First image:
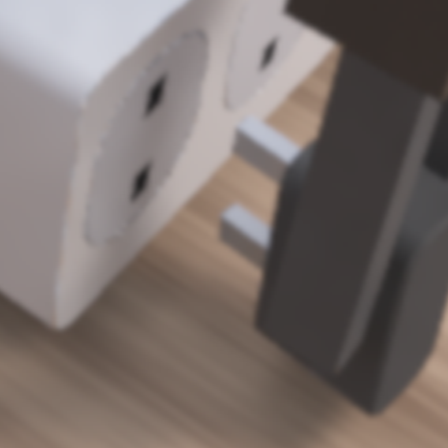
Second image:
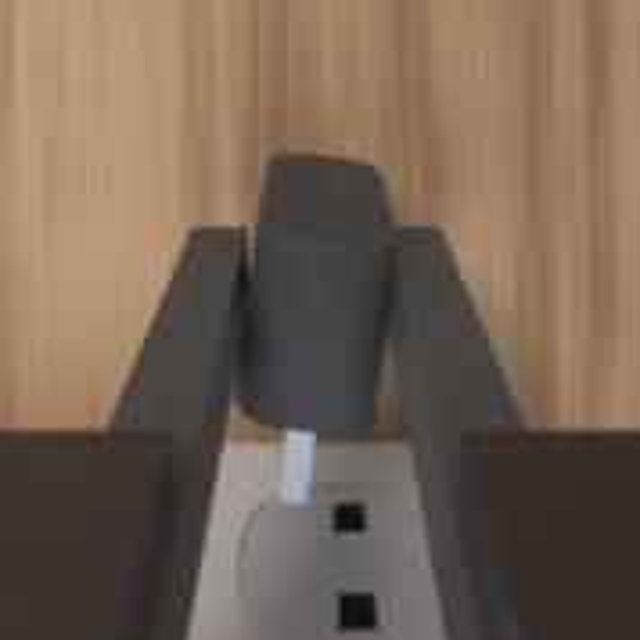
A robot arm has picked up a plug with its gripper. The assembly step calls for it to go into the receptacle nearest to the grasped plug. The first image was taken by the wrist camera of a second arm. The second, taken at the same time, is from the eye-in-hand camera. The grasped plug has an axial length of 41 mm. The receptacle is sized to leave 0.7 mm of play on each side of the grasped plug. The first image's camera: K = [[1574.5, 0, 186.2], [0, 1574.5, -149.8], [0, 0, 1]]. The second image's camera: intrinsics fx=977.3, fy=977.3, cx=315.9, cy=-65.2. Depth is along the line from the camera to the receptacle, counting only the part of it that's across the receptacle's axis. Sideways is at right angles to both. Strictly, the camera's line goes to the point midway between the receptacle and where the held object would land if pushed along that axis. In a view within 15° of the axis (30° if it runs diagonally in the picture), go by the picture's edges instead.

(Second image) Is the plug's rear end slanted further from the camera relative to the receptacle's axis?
No
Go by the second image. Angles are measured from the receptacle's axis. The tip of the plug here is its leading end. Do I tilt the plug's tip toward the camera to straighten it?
Yes.
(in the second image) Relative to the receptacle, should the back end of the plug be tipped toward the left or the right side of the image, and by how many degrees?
Toward the left side, 7 degrees
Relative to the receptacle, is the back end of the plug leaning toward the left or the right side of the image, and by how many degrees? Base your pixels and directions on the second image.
Toward the right side, 7 degrees
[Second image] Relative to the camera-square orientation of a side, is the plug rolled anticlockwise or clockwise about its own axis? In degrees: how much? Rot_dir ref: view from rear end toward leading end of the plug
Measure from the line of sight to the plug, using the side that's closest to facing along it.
Anticlockwise, 3 degrees
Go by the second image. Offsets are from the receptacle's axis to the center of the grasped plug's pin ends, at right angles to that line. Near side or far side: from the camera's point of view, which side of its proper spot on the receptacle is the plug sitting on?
Far side
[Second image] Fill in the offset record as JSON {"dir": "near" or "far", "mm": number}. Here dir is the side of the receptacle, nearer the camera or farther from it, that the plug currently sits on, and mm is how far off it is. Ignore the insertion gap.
{"dir": "far", "mm": 7.2}
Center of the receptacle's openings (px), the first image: x=148, y=139
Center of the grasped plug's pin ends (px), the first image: x=232, y=177
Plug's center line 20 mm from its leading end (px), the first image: x=321, y=241
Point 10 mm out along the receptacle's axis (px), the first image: x=195, y=169
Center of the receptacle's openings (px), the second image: x=352, y=560
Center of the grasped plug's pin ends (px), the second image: x=294, y=448
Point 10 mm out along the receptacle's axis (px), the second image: x=352, y=494
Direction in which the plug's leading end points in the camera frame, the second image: [-0.12, 0.99, 0.05]
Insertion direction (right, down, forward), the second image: [0.00, 1.00, 0.00]
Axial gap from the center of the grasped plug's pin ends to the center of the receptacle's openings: 13.0 mm
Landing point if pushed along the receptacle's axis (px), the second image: x=294, y=531
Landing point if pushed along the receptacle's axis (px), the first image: x=172, y=140
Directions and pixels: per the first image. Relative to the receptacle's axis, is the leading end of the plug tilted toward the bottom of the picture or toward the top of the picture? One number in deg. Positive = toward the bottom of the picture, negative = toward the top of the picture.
-3
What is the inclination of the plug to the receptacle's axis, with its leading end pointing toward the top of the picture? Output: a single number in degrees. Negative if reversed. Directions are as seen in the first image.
3
